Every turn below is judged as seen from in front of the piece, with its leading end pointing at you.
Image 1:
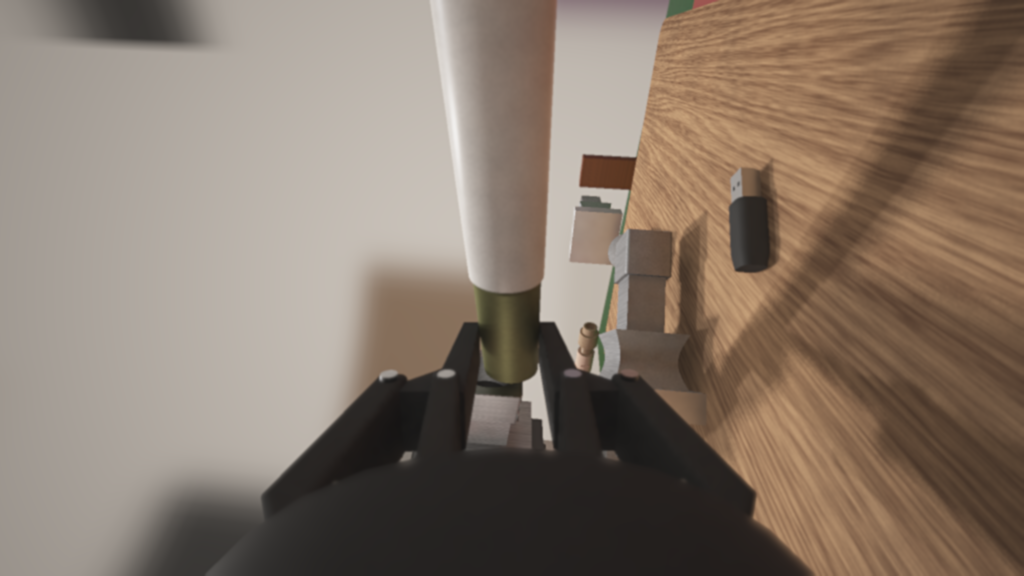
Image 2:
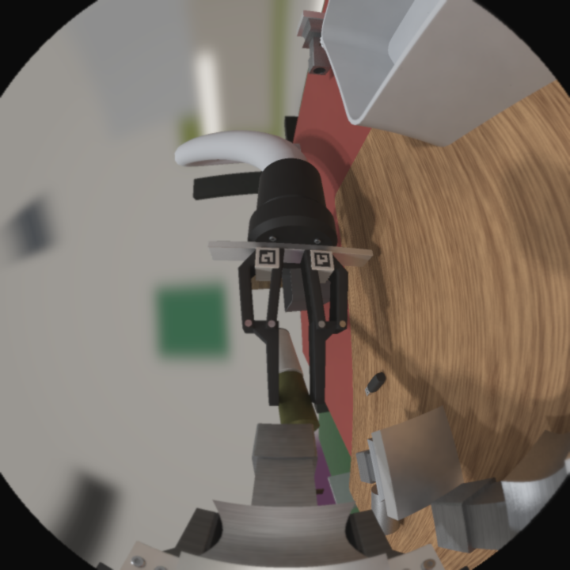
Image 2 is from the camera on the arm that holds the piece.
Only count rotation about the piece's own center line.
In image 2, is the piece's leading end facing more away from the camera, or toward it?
Away
